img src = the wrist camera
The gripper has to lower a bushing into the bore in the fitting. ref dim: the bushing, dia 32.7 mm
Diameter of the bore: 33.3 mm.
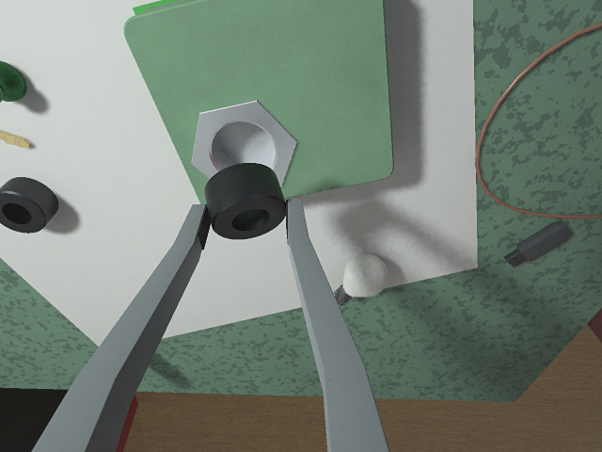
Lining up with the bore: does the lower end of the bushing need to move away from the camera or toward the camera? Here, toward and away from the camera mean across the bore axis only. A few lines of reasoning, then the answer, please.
Leading end at (241, 187), bore at (243, 153)
Gap along the axis ≈ 36.9 mm
Pushed straight in, it lands at (248, 150)
Its miss has a component of 4.0 px toward the camera
Scale that way ≈ 1.72 px/mm
Offset = 4.0 / 1.72 = 2.3 mm
Answer: away

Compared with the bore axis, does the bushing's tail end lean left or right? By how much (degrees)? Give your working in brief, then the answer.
Leading end at (241, 187)
10 mm back along its center line: (246, 206)
If it were straight, that would be at (239, 200)
The difference has a component of 8.5 px right
At about 2.37 px/mm, that's 8.5 / 2.37 = 3.6 mm
Its tail end leans asin(3.6 / 10) = 21° that way, so its leading end points left
Answer: right, 21°

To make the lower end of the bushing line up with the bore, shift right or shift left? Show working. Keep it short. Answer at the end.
Leading end at (241, 187), bore at (243, 153)
Gap along the axis ≈ 36.9 mm
Pushed straight in, it lands at (248, 150)
Its miss has a component of 4.6 px right
Scale that way ≈ 1.94 px/mm
Offset = 4.6 / 1.94 = 2.4 mm
Answer: left

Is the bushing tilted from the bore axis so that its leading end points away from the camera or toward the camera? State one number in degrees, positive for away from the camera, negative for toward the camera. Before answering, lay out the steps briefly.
Leading end at (241, 187)
10 mm back along its center line: (246, 206)
If it were straight, that would be at (239, 200)
The difference has a component of 5.4 px away from the camera
At about 1.92 px/mm, that's 5.4 / 1.92 = 2.8 mm
Its tail end leans asin(2.8 / 10) = 16° that way, so its leading end points toward the camera
Answer: -16

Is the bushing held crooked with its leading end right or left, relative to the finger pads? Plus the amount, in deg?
left, 15°

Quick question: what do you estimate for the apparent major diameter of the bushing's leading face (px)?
74 px

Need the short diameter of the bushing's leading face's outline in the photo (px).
44 px

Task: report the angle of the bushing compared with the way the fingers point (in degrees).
27°

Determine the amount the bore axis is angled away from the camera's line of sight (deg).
28°

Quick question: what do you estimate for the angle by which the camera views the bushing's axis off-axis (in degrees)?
54°
